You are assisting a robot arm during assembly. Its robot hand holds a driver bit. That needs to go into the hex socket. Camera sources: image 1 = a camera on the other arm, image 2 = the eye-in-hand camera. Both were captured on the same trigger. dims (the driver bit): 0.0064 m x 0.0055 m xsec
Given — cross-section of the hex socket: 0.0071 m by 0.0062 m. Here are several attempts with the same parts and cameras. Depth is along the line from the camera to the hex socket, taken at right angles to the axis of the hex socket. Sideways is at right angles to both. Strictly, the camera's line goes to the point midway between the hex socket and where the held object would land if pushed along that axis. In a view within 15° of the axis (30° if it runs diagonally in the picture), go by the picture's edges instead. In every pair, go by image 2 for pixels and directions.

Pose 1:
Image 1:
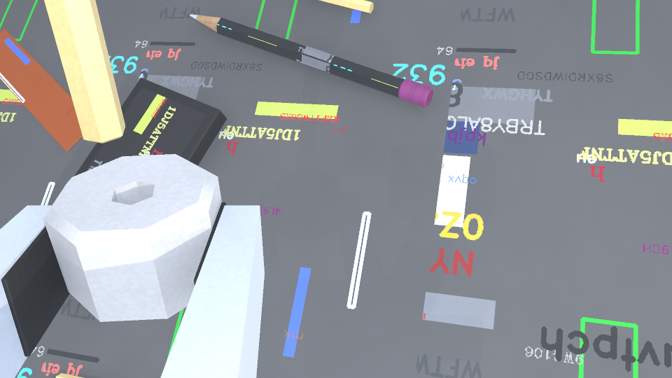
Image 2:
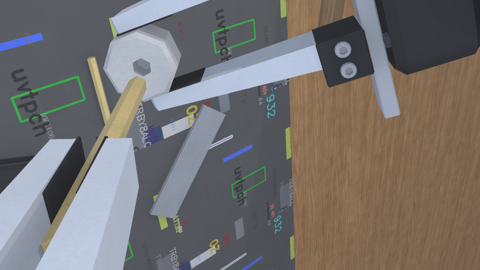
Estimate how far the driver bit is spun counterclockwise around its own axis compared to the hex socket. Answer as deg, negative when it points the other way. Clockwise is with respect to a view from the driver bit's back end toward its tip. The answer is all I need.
0.0
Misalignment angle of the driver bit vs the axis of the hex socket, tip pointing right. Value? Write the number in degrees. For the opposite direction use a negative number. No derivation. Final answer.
0.0
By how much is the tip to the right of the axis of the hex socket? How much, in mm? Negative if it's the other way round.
+1.4
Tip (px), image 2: (138, 84)
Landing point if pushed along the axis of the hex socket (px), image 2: (143, 73)

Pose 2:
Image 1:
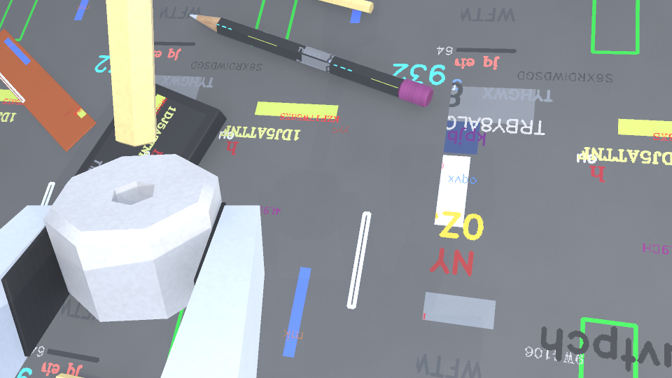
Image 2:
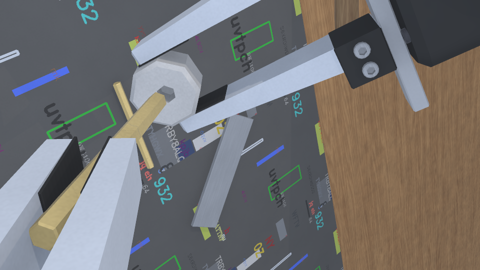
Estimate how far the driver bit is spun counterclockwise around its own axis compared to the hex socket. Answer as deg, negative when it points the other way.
+1.2
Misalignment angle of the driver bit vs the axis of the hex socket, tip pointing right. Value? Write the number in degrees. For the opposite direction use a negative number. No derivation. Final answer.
+7.9
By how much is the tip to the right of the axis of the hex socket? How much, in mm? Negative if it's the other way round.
-2.0
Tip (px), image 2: (158, 100)
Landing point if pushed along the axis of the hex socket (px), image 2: (161, 90)

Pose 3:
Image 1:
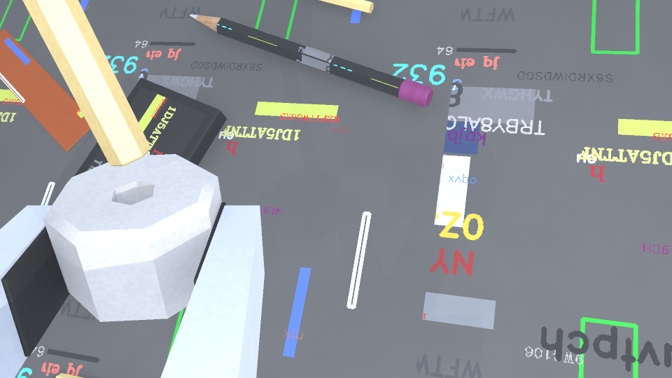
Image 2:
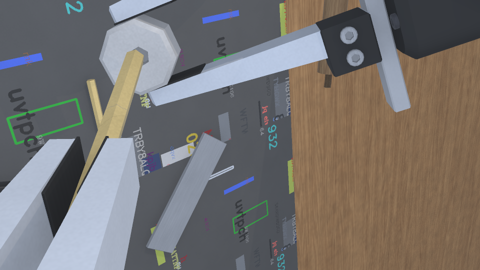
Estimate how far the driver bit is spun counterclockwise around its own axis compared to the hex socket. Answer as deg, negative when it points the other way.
-12.8
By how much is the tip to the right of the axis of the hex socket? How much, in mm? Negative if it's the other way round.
0.0
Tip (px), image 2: (135, 57)
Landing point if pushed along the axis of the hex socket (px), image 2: (138, 53)
